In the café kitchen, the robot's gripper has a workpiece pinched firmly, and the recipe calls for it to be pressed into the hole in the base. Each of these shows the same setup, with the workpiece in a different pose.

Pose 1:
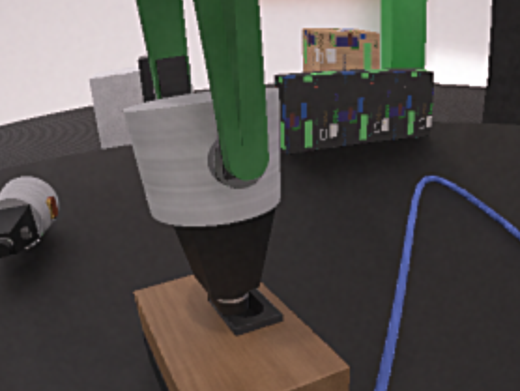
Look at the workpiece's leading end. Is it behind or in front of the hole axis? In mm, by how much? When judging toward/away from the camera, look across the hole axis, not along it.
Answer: 1.9 mm in front
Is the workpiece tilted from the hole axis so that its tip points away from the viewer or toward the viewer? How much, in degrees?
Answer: 0°
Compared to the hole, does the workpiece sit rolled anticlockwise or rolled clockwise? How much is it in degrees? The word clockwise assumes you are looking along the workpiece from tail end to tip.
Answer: 0°
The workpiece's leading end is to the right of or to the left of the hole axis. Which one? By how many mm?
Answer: 4.5 mm left
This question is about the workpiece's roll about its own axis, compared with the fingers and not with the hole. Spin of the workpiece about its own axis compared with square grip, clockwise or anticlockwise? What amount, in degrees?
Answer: 0°
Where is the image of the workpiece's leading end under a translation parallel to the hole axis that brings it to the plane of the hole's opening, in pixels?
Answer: (229, 307)
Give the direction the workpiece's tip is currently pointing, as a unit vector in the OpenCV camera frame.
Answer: [0.13, 0.86, 0.50]

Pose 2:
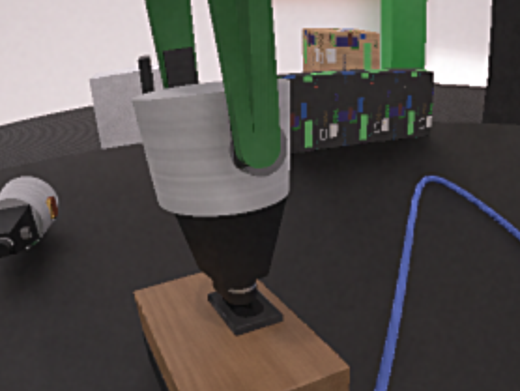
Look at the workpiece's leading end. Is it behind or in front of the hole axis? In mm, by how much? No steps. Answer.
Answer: 0.5 mm in front
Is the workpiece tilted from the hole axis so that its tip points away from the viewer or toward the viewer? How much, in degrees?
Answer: 1° away
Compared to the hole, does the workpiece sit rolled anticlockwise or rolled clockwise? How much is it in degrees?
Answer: 7° anticlockwise
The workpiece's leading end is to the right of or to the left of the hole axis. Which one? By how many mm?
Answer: 2.2 mm left
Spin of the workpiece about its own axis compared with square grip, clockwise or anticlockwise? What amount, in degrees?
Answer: 7° anticlockwise
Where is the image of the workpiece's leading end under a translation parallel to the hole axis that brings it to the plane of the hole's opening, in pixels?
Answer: (236, 304)
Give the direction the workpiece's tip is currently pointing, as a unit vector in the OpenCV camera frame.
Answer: [0.12, 0.85, 0.52]

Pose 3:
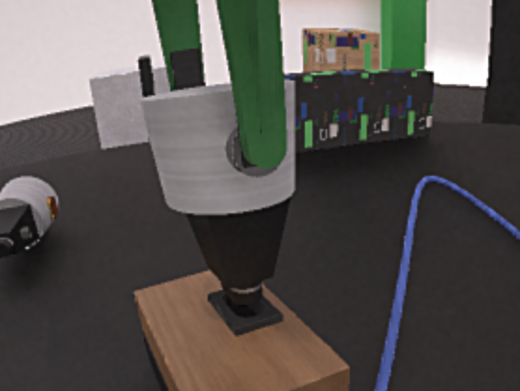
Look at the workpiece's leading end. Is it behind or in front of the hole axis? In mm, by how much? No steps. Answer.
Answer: 0.0 mm
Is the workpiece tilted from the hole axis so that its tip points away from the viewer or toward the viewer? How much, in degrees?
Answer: 0°
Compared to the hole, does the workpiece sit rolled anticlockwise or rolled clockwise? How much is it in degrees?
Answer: 0°
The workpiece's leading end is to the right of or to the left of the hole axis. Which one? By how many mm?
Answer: 0.0 mm
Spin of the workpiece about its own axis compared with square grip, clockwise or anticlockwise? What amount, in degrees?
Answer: 0°
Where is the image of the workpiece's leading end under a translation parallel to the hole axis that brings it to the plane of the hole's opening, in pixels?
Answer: (242, 302)
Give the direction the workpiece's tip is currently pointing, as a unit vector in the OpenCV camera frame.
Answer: [0.13, 0.86, 0.50]

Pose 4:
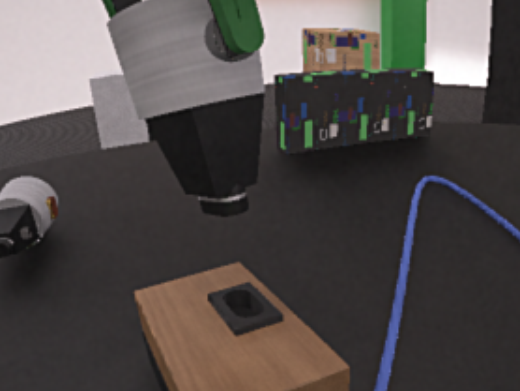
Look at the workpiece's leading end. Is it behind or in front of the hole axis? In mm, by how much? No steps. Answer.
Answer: 6.3 mm behind
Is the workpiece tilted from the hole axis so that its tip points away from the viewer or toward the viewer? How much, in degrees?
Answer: 5° toward
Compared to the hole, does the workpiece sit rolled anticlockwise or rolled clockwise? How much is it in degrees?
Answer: 14° anticlockwise
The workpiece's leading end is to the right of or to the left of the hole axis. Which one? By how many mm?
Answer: 2.0 mm left
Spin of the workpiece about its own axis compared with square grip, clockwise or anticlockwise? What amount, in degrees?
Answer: 1° clockwise
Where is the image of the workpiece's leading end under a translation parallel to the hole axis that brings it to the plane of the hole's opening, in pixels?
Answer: (235, 294)
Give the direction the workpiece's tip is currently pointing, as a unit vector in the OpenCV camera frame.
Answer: [0.22, 0.88, 0.42]

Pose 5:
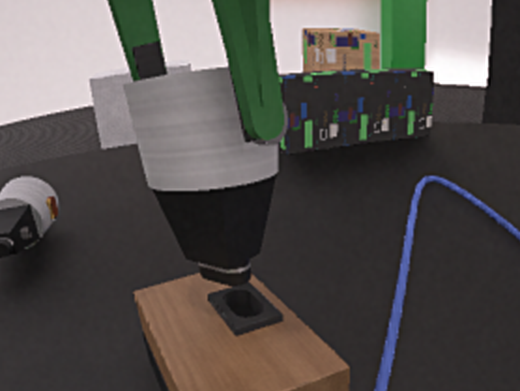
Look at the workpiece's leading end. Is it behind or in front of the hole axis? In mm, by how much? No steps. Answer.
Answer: 2.5 mm behind
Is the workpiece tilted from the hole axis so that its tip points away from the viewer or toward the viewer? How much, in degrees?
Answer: 3° toward
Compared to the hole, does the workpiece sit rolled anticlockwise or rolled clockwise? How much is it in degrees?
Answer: 26° anticlockwise
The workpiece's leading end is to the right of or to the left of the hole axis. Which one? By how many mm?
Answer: 4.5 mm left
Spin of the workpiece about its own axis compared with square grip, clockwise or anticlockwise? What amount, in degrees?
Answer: 13° anticlockwise
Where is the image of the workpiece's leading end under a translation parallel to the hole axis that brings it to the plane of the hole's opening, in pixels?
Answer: (228, 300)
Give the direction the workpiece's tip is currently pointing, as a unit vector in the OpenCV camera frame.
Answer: [0.13, 0.88, 0.45]

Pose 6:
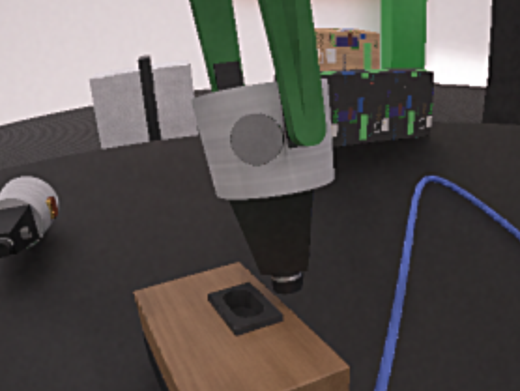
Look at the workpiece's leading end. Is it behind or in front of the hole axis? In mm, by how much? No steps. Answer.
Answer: 6.3 mm behind
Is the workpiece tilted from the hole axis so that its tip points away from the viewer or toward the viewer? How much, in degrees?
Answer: 7° toward
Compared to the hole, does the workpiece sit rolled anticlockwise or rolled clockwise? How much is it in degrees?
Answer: 32° clockwise
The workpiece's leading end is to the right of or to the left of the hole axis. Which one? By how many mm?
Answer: 15.5 mm right
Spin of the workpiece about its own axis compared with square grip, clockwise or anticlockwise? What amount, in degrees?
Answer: 32° clockwise
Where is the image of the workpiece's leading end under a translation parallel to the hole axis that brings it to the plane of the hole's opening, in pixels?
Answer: (289, 289)
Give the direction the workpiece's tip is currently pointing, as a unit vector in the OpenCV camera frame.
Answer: [0.18, 0.91, 0.37]

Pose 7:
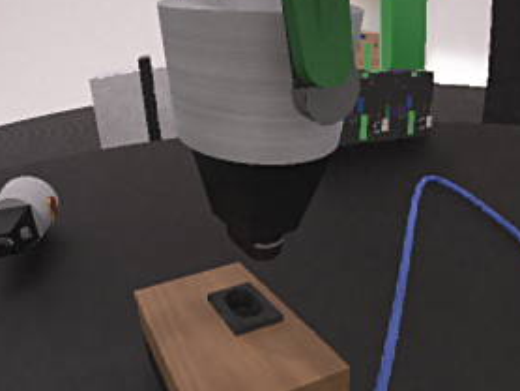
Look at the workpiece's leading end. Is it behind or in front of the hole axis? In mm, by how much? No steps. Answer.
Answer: 12.4 mm in front
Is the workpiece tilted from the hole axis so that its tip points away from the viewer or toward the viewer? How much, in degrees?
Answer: 14° away
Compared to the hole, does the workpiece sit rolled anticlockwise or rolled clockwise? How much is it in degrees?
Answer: 9° anticlockwise
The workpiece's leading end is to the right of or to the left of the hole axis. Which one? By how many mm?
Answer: 4.9 mm right
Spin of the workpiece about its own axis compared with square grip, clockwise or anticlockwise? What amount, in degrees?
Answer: 10° anticlockwise
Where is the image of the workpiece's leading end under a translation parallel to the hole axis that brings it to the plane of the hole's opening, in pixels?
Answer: (261, 321)
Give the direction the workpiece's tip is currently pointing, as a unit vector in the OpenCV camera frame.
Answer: [0.02, 0.72, 0.69]

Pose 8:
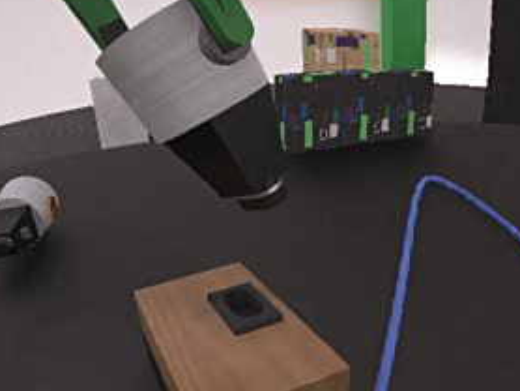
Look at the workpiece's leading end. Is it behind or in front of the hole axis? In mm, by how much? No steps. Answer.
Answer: 9.6 mm behind
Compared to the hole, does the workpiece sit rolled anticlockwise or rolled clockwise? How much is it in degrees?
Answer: 17° anticlockwise
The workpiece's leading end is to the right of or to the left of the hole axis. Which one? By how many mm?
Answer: 10.2 mm right
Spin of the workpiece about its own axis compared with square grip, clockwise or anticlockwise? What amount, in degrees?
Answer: 0°
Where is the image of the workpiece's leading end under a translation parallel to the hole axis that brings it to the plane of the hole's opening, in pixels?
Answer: (272, 285)
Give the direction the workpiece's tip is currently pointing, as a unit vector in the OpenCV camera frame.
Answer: [0.50, 0.75, 0.43]
